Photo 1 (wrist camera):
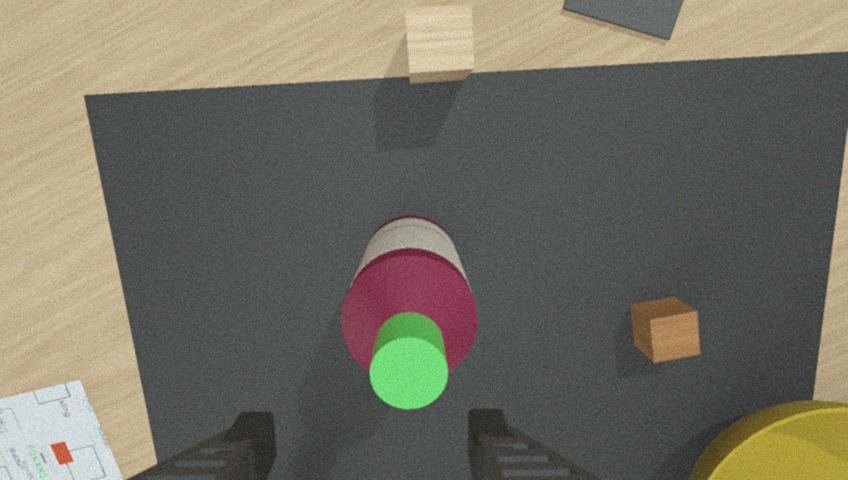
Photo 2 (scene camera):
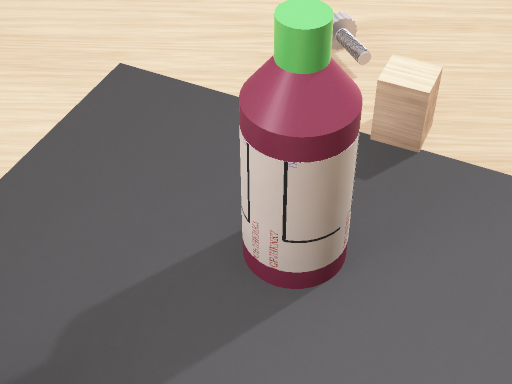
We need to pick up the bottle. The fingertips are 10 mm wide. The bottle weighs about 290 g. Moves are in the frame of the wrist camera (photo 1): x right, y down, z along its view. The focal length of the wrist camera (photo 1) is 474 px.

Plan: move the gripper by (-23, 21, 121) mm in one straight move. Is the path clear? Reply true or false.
false
